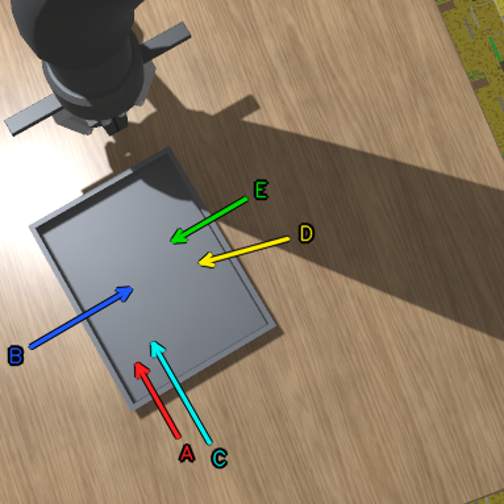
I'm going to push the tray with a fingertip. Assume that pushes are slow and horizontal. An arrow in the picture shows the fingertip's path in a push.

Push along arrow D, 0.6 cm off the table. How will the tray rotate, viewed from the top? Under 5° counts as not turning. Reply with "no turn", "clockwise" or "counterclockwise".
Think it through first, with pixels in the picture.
The push goes from [287, 238] to [201, 262].
In the picture, it goes mostly left.
The center of mass is at [151, 276].
The push's line passes through the center of mass.
Pushing left, through the center of mass, slides it with almost no turn.
Answer: no turn
